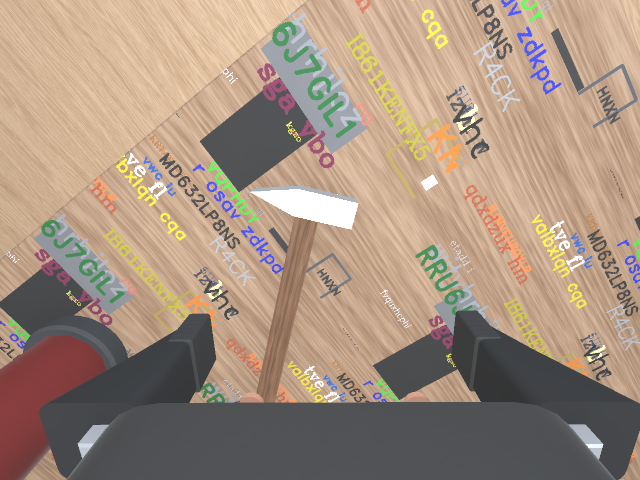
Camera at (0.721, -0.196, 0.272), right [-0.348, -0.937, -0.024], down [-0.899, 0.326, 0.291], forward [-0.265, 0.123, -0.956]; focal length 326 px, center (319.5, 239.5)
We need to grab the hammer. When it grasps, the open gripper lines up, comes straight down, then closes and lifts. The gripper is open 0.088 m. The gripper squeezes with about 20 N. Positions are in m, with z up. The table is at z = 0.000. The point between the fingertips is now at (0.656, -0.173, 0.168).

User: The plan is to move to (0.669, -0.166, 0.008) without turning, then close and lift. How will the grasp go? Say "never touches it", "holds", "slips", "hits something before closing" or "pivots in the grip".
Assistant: holds

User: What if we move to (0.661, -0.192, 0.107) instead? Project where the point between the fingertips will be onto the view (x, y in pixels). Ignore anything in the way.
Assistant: (360, 252)

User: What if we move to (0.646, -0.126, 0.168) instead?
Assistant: (227, 391)
